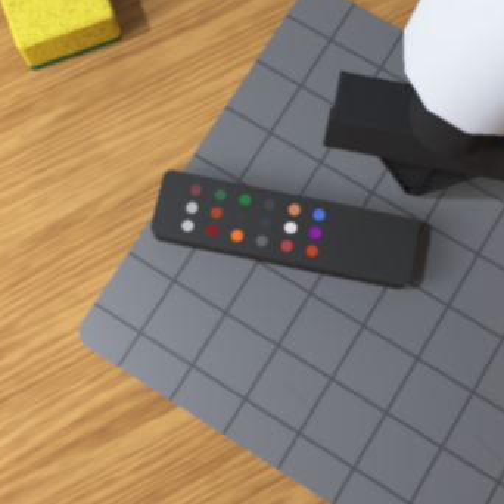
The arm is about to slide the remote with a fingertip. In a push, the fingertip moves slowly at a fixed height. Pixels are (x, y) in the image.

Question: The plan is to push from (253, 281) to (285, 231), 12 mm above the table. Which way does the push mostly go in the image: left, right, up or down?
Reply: up

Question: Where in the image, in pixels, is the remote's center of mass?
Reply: (284, 229)

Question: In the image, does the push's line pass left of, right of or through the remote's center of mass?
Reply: Through it

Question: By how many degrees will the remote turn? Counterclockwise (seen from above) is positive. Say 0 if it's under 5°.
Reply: 0
